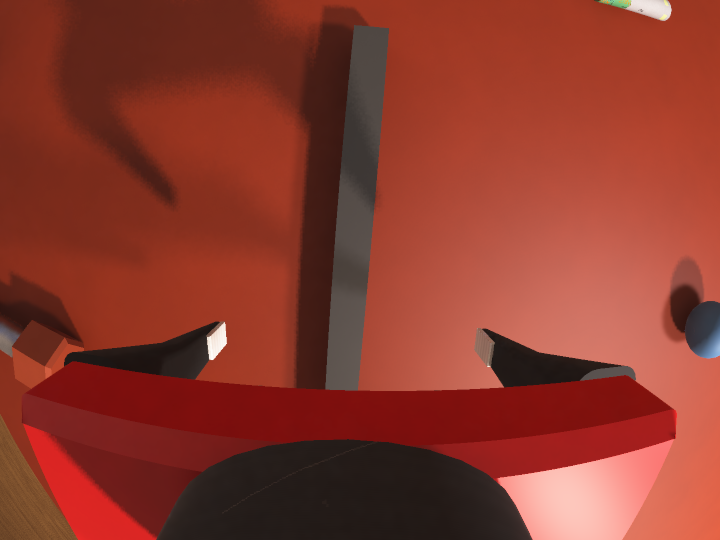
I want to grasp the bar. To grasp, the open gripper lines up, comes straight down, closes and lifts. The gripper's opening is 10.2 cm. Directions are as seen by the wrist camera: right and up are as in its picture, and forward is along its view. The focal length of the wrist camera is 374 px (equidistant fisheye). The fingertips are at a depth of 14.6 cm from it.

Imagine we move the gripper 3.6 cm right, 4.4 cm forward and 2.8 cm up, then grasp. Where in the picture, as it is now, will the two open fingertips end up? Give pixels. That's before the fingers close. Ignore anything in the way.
(323, 264) and (513, 269)

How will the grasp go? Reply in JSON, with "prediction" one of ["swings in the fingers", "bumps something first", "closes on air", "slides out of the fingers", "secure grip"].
{"prediction": "secure grip"}
